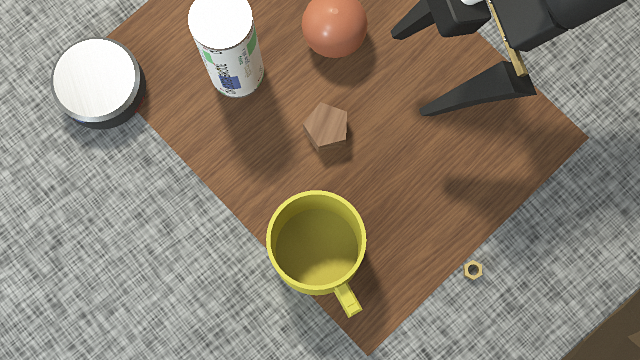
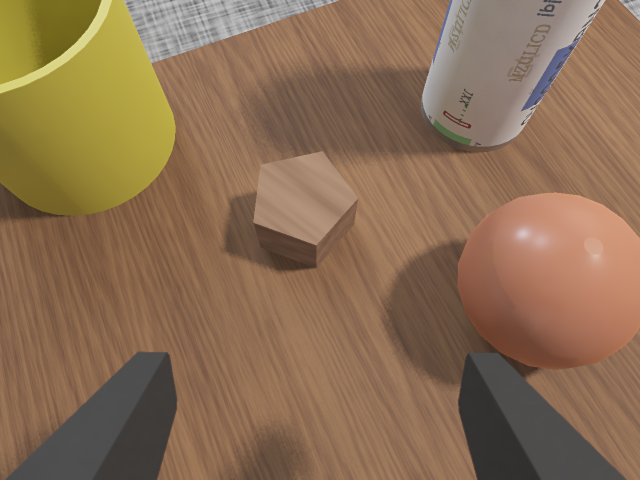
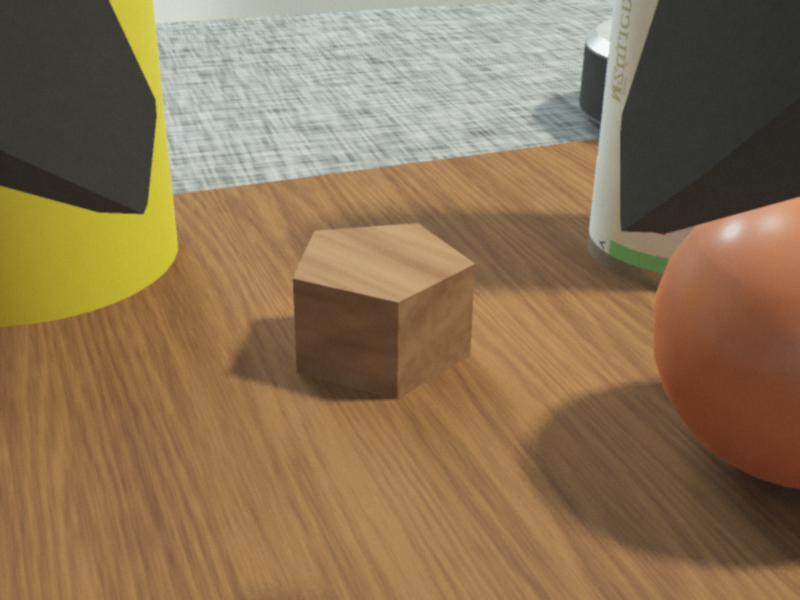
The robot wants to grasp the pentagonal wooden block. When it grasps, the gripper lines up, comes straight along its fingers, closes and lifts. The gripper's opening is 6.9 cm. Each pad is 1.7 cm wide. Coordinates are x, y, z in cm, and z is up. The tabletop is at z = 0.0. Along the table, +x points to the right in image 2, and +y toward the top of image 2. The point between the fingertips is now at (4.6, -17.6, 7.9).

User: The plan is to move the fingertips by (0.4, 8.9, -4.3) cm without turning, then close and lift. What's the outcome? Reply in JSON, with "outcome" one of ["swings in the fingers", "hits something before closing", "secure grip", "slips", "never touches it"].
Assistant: {"outcome": "never touches it"}

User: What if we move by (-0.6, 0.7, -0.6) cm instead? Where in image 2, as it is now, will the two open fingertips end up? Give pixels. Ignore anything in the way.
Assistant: (162, 353) and (430, 354)

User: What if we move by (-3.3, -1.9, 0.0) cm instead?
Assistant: (16, 466) and (325, 467)

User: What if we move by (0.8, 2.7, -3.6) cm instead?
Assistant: (237, 309) and (445, 310)

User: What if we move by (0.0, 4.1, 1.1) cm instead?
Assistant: (182, 203) and (454, 204)

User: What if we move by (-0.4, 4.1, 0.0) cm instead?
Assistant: (175, 222) and (428, 223)

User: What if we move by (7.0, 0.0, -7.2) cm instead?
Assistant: (410, 403) and (593, 404)

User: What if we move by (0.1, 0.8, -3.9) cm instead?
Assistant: (213, 368) and (428, 368)
